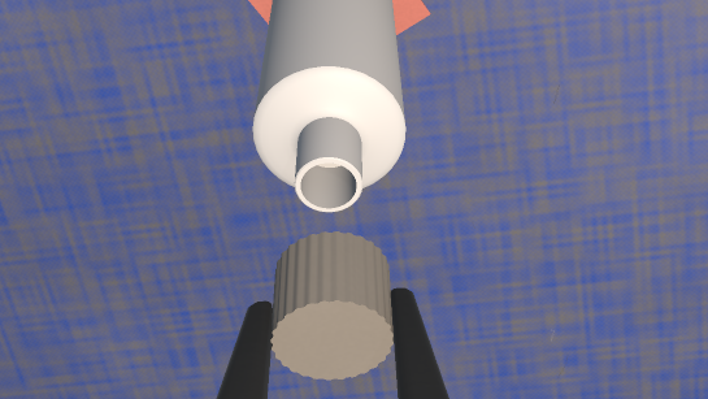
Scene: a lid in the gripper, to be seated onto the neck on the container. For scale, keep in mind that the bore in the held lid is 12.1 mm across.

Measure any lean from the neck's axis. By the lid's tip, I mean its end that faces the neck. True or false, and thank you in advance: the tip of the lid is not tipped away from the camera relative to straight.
True
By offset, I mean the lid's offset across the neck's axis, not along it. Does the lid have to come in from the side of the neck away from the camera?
Yes
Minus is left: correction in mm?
-0.9 mm
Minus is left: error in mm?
0.9 mm
